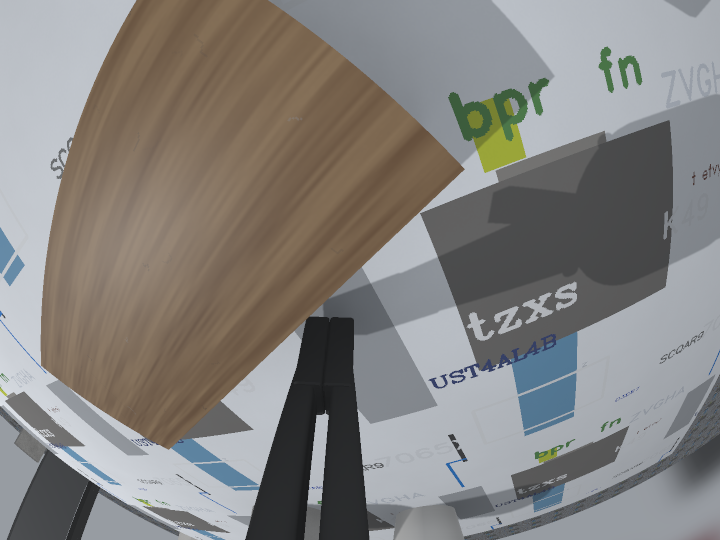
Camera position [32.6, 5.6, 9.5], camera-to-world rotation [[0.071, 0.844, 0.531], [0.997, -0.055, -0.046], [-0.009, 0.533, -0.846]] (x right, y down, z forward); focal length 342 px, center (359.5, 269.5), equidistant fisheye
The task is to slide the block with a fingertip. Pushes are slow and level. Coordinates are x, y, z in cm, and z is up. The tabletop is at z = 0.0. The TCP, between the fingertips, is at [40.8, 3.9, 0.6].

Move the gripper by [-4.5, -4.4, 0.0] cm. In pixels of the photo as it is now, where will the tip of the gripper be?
[179, 228]

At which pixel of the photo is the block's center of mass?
[174, 266]

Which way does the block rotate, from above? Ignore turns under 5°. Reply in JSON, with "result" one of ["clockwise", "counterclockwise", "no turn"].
{"result": "no turn"}
